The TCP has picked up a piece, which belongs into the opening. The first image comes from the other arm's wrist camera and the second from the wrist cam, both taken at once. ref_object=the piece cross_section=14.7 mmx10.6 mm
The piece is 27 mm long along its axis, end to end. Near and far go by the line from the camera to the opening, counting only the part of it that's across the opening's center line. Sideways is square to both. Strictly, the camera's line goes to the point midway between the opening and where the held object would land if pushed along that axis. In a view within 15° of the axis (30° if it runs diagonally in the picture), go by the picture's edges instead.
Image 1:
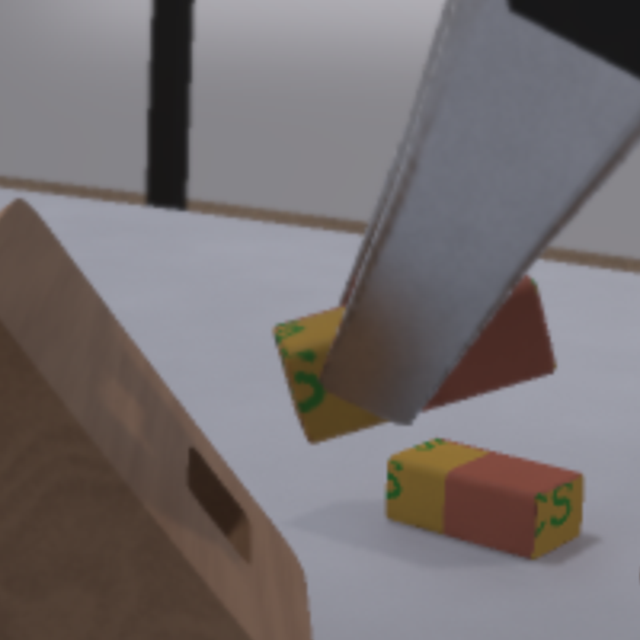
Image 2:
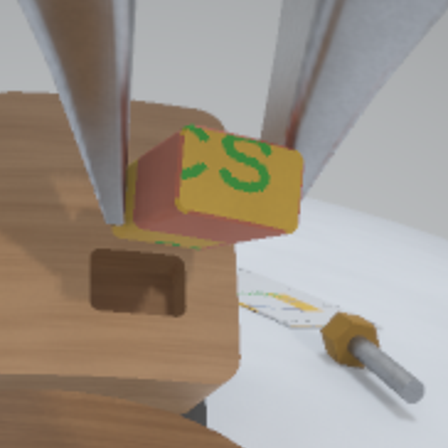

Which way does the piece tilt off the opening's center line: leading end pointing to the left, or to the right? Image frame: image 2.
Left

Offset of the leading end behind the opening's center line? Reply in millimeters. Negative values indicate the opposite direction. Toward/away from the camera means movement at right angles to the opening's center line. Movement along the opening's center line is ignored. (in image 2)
6

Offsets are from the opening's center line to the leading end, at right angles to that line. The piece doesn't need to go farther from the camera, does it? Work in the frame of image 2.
No, it doesn't.

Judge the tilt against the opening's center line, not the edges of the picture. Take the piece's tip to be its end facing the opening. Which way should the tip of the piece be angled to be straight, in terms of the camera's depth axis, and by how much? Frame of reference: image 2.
Toward the camera, 17°

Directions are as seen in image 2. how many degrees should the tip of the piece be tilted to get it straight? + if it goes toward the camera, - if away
+17°
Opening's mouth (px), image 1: (219,503)
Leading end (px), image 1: (289,384)
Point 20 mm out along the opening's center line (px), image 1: (371,397)
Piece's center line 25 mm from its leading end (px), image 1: (513,319)
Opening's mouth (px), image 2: (138,282)
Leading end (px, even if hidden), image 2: (163,209)
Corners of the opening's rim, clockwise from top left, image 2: (89,247), (184,256), (186,318), (89,310)
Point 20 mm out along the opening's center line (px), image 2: (171,225)
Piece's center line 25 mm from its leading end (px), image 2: (235,181)
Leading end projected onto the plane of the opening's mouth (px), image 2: (142,249)
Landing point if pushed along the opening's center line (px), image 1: (185,457)

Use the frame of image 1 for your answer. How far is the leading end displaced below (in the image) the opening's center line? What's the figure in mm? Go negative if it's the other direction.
-6

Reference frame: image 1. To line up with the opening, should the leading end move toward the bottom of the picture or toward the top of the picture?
Down
